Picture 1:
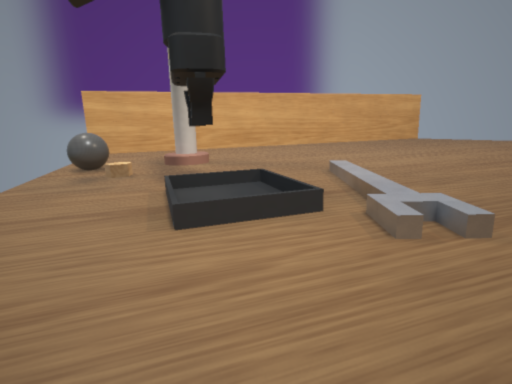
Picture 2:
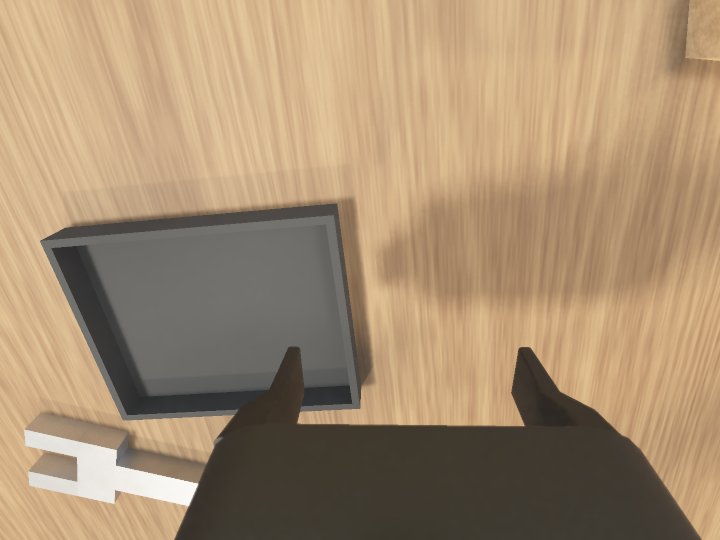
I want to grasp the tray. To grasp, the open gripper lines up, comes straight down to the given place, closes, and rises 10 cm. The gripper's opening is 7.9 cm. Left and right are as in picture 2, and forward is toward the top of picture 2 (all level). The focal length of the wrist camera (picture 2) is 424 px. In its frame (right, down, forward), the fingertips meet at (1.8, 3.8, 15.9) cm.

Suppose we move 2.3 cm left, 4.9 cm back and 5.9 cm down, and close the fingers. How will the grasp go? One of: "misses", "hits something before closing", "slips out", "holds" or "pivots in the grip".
holds

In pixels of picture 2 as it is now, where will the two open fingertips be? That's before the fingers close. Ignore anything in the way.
(284, 370) and (426, 371)

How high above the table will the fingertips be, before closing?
1.1 cm

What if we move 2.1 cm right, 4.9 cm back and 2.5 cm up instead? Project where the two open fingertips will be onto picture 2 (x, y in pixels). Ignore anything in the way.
(355, 518) and (570, 523)

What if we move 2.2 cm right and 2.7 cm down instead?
(363, 331) and (548, 331)

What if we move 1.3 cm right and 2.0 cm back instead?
(338, 410) and (540, 412)

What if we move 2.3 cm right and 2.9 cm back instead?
(364, 429) and (562, 432)

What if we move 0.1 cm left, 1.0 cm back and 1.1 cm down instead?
(306, 372) and (501, 373)

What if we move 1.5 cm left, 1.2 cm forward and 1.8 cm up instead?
(244, 374) and (487, 375)
